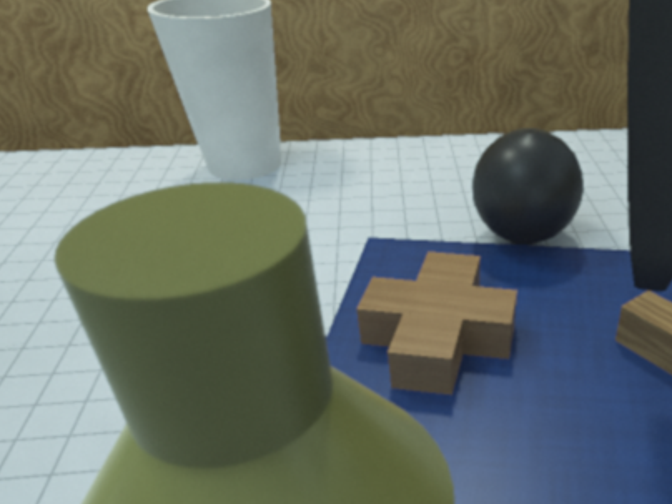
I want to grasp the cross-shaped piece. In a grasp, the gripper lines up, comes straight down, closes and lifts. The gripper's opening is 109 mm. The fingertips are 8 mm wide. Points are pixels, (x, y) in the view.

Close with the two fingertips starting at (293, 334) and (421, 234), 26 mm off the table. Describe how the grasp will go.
The fingers miss it, and close on air.
